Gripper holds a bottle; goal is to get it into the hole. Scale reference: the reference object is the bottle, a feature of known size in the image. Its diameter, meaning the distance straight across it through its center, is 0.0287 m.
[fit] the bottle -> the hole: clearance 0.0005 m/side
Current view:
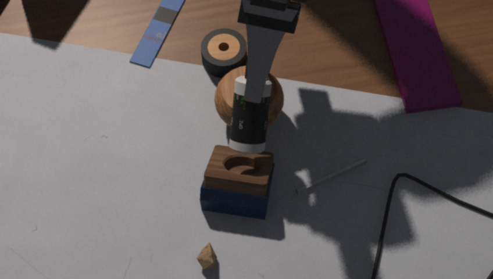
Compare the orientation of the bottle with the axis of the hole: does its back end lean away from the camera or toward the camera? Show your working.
If it were straight, the bottle would be seen about 61° from end-on
It's seen about 74° from end-on
Its back end leans 74 - 61 = 13° away from the camera, so its leading end points toward the camera
=> Away

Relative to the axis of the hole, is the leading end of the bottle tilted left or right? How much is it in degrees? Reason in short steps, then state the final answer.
Leading end at [246, 149]
30 mm back along its center line: [250, 113]
If it were straight, that would be at [249, 116]
The difference has a component of 0.4 px right
At about 1.28 px/mm, that's 0.4 / 1.28 = 0.3 mm
Its back end leans asin(0.3 / 30) = 1° that way, so its leading end points left
=> Left, 1°
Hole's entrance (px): [242, 164]
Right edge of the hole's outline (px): [261, 165]
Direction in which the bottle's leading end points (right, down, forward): [-0.10, 0.96, 0.26]
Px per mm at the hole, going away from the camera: 0.6

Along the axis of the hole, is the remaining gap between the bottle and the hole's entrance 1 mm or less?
No
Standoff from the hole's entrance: 14.7 mm
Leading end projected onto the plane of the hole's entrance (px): [245, 165]
